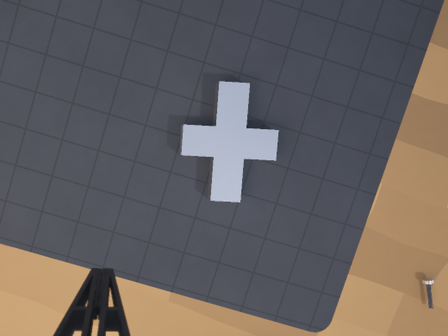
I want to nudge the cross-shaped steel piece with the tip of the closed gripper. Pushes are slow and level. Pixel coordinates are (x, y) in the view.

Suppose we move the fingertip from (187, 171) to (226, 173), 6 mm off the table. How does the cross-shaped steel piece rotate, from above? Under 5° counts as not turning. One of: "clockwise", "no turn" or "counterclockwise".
counterclockwise
